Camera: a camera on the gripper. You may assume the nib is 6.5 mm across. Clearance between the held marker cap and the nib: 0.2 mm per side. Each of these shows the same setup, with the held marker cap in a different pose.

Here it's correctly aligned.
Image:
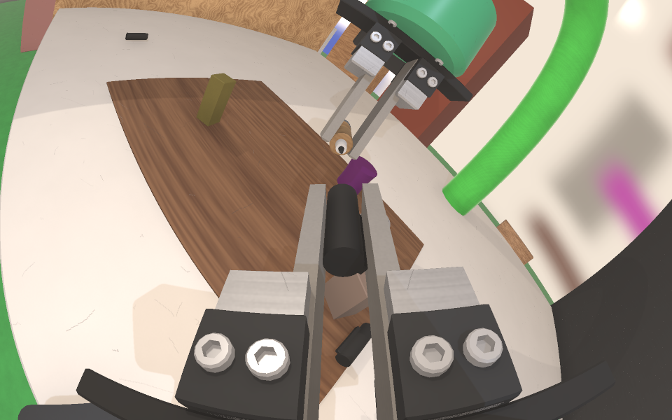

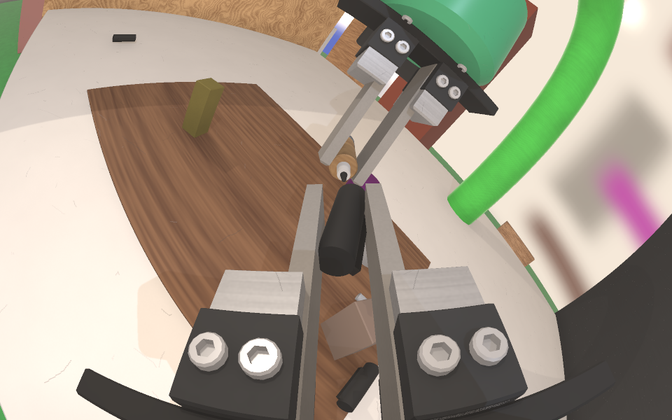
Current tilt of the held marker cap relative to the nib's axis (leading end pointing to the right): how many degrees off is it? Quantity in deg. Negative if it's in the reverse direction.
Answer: +10.0

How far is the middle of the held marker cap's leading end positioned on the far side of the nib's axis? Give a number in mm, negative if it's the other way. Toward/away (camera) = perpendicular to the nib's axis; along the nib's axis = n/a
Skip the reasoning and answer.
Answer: -1.6

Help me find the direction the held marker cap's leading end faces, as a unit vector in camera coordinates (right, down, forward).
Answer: [0.18, -0.56, 0.81]

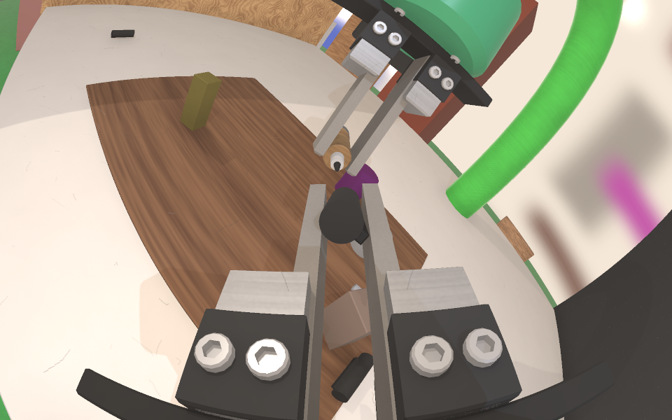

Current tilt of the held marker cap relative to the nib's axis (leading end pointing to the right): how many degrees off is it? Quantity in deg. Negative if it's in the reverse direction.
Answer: +2.2

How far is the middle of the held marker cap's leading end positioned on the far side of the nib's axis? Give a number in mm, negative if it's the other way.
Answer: +3.2

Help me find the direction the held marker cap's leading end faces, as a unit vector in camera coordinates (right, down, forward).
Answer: [0.05, -0.20, 0.98]

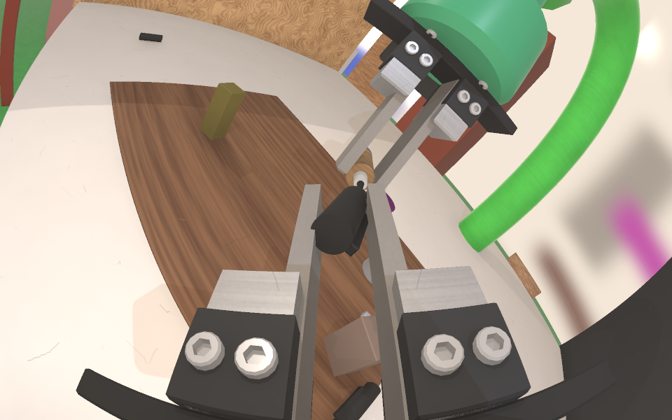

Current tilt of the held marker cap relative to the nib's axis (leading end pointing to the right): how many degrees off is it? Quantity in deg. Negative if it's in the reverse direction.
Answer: +8.5

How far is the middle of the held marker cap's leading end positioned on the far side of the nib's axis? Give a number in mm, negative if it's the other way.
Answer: -1.3

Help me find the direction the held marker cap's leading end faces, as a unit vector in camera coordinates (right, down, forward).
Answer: [0.23, -0.31, 0.92]

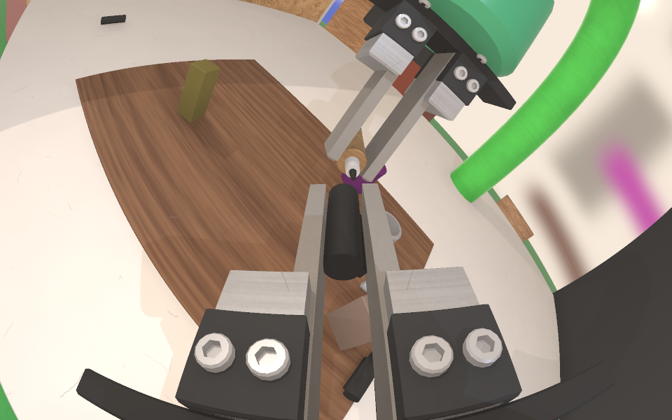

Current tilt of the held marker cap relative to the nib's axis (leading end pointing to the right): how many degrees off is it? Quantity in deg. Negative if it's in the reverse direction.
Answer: +1.0

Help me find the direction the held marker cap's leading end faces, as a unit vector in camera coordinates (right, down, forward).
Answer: [0.03, -0.61, 0.79]

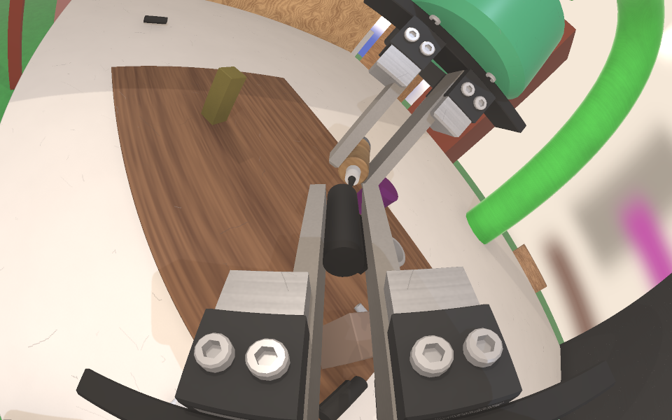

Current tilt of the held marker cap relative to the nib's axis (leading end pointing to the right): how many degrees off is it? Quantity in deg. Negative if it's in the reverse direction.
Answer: -7.2

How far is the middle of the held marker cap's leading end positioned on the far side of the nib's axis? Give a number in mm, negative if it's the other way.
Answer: +0.5

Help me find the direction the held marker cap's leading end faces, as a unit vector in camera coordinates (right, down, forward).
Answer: [0.01, -0.56, 0.83]

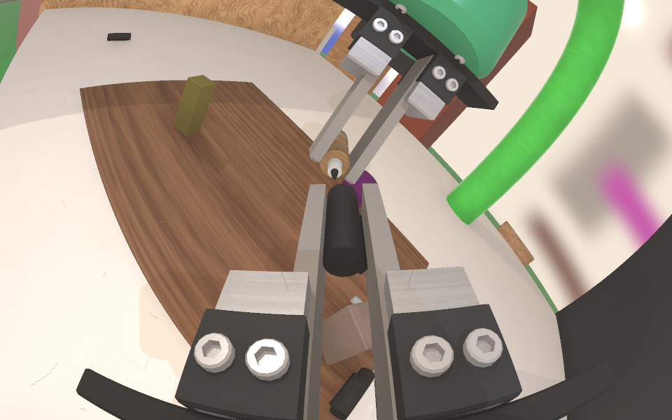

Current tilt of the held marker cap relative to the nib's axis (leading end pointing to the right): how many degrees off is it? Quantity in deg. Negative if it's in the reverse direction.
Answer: +0.1

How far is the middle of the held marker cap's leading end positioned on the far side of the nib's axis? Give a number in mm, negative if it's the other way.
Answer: +2.1

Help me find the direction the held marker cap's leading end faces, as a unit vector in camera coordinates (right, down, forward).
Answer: [0.01, -0.56, 0.83]

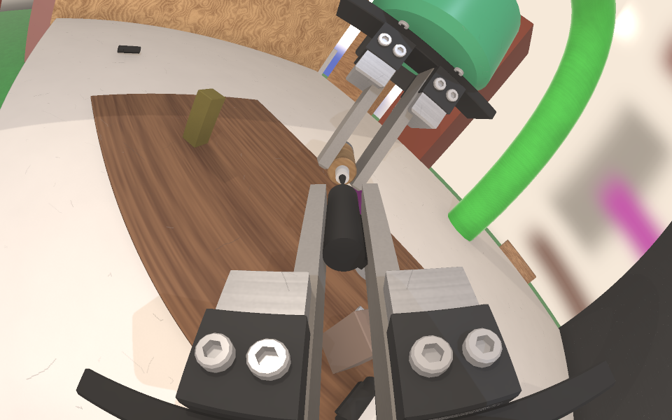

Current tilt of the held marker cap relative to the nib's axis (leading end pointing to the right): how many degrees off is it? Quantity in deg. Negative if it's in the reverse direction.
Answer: +0.1

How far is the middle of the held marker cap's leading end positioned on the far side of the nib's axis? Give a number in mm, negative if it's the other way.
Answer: 0.0

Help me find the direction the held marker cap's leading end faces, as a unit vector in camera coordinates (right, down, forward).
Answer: [0.01, -0.49, 0.87]
